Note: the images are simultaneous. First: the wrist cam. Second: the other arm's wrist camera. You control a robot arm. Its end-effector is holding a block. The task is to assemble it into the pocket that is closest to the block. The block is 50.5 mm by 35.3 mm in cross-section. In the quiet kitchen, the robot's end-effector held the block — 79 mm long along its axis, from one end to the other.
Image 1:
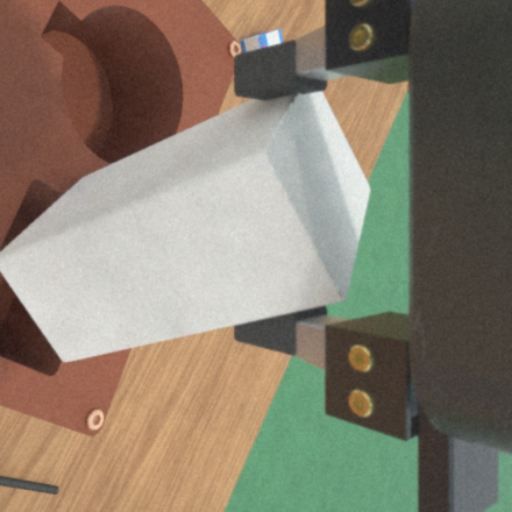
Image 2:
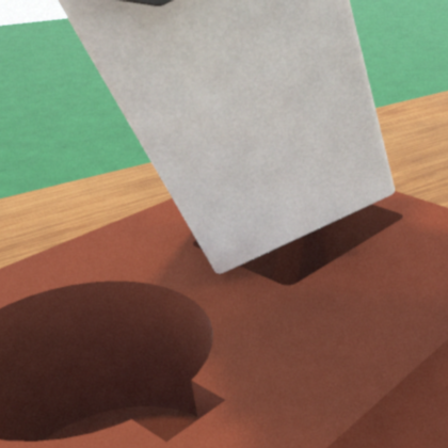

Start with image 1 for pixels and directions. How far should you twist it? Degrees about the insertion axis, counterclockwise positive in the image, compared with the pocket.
+31.1
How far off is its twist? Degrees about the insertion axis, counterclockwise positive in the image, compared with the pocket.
-31.1
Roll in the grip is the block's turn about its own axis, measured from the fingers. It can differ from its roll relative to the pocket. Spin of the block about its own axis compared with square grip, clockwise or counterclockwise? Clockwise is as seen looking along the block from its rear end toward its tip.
counterclockwise
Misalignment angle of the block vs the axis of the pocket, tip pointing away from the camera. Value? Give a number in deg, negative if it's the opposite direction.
-6.7
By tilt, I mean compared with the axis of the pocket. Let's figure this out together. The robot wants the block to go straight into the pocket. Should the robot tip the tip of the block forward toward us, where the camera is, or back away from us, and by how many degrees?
Back away from us, 6.7 degrees.
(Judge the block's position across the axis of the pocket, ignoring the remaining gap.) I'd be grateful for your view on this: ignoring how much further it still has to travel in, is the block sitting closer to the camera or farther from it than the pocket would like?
farther
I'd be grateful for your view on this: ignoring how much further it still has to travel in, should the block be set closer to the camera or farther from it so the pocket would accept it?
closer
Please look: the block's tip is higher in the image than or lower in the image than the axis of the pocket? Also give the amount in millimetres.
higher, 6.5 mm
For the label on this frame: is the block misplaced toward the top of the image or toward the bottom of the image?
Top
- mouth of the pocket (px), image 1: (44, 278)
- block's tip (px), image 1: (75, 261)
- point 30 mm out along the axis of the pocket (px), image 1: (105, 290)
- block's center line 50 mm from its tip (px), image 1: (216, 212)
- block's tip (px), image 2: (286, 195)
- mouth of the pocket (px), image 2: (302, 229)
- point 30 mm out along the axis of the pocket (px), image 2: (297, 126)
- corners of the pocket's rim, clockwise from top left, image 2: (188, 243), (313, 184), (406, 215), (289, 287)
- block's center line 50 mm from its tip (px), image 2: (215, 19)
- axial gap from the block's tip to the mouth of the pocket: 12.9 mm
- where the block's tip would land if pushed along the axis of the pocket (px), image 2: (289, 238)
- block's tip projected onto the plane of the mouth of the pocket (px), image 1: (51, 258)
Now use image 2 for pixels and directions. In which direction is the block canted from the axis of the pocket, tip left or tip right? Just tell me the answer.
right
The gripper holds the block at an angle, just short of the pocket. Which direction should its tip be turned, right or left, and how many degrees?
Left, 14.7 degrees
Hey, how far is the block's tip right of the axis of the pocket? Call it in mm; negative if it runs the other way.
-3.9
